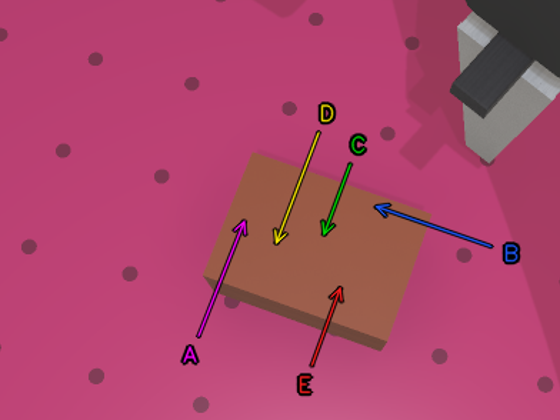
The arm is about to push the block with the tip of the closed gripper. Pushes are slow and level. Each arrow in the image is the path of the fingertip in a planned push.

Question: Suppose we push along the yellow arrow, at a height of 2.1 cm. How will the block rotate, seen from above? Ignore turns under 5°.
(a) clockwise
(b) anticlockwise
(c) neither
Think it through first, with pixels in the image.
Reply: The push goes from (318, 132) to (276, 242).
In the image, it goes mostly down.
The center of mass is at (318, 254).
The push's line passes left of the center of mass.
Pushing down, left of the center of mass, turns it counterclockwise.
Answer: b
